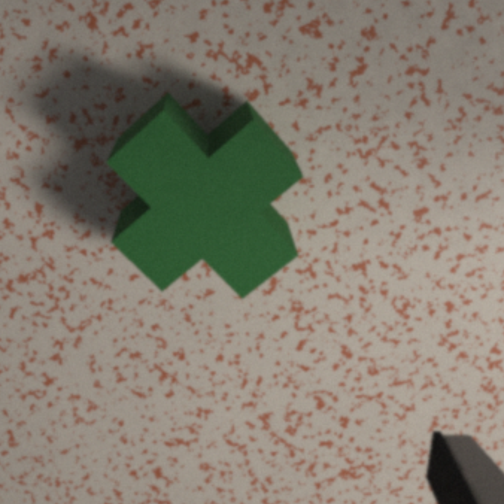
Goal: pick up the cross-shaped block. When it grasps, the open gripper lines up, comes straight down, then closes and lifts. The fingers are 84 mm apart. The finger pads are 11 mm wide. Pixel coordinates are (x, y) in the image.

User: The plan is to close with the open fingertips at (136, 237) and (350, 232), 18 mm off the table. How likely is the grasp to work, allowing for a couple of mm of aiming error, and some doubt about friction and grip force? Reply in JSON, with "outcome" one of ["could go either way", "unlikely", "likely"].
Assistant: {"outcome": "unlikely"}
